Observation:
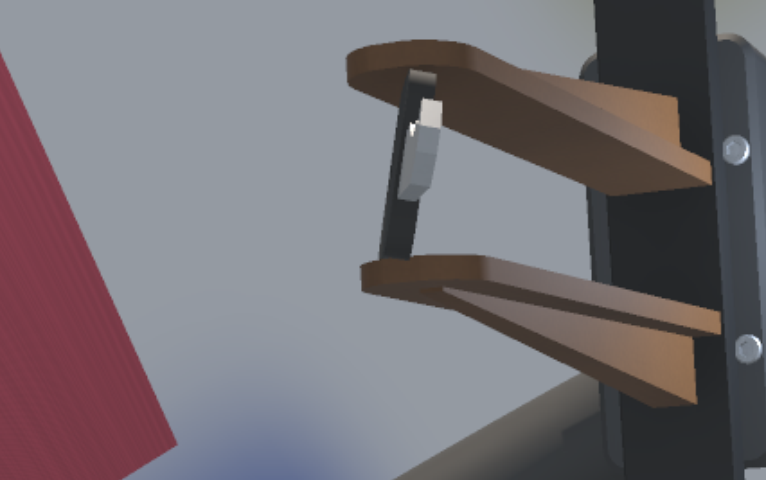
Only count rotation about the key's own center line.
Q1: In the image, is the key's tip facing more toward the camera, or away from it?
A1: Toward

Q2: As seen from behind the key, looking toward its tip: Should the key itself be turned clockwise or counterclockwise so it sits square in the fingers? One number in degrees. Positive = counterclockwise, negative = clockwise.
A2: -12

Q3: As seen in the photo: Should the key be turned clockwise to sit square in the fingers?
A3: No

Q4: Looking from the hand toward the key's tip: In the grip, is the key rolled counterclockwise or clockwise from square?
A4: Counterclockwise
